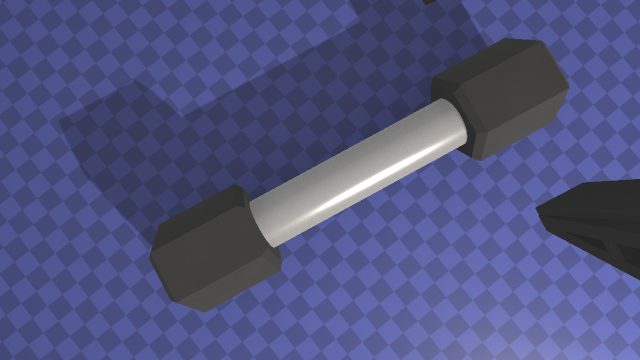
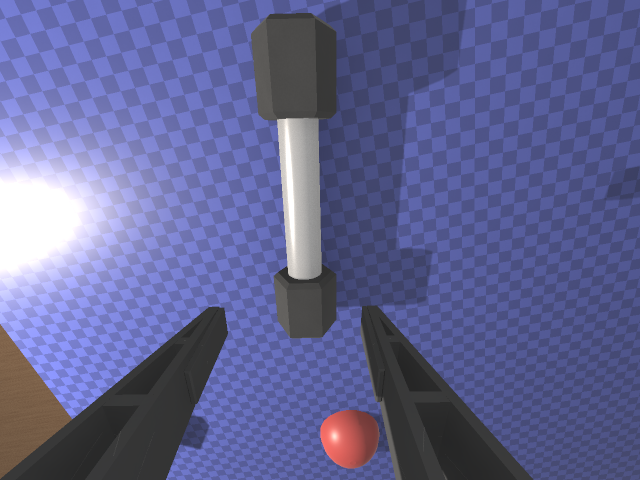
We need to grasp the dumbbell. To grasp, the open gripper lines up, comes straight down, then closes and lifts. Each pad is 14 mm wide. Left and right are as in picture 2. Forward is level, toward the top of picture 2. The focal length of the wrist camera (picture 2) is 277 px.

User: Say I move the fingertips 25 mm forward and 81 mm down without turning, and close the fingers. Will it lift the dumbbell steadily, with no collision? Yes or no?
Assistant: Yes

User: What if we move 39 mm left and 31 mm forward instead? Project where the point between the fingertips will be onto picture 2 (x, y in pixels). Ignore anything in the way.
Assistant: [190, 254]

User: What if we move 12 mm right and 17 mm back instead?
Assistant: [320, 350]

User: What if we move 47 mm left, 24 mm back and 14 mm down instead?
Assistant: [205, 342]

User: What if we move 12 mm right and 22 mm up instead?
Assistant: [322, 357]
